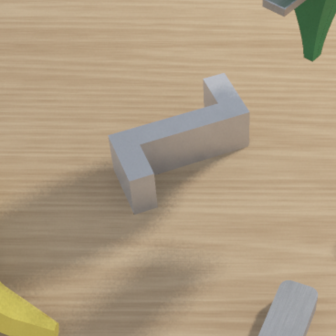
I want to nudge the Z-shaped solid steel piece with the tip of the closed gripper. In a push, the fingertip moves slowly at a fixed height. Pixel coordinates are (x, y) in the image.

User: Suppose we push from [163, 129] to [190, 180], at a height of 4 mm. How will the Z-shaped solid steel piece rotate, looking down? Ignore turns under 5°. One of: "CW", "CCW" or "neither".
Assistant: CCW
